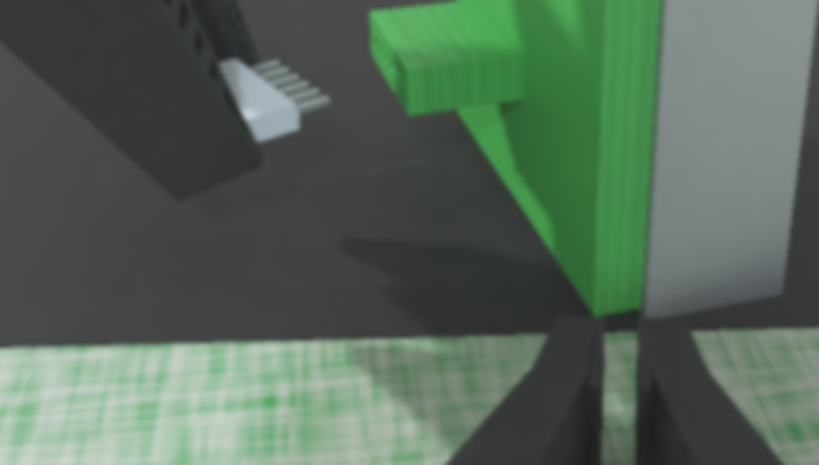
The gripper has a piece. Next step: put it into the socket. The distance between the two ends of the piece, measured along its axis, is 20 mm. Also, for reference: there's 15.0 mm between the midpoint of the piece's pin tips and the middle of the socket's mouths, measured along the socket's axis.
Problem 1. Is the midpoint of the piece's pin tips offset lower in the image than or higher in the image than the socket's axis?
Lower
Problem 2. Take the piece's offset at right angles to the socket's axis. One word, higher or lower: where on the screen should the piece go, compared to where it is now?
higher
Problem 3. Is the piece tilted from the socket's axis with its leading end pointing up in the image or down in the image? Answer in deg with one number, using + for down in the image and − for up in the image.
-9
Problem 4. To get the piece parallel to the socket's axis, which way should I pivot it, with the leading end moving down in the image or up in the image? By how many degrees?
9 degrees down
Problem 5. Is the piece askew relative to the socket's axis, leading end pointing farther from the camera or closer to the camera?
Farther
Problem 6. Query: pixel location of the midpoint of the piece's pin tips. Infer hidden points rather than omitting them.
(303, 81)
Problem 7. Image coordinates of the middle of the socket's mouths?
(388, 61)
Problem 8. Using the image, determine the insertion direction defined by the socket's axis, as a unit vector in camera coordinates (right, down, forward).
[0.93, -0.15, 0.34]
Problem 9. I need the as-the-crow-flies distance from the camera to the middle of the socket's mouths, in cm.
24.4 cm
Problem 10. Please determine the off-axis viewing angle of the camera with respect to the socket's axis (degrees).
78
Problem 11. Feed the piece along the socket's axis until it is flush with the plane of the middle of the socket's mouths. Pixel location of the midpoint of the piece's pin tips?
(388, 70)
